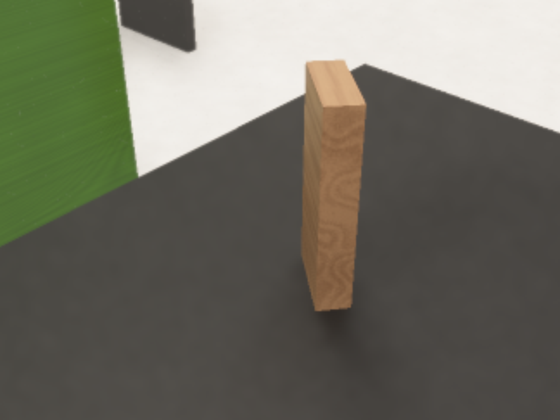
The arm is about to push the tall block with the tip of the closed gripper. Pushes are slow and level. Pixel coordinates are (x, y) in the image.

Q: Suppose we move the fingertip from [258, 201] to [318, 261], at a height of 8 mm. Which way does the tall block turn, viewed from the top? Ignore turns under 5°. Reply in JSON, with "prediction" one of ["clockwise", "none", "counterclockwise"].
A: {"prediction": "none"}
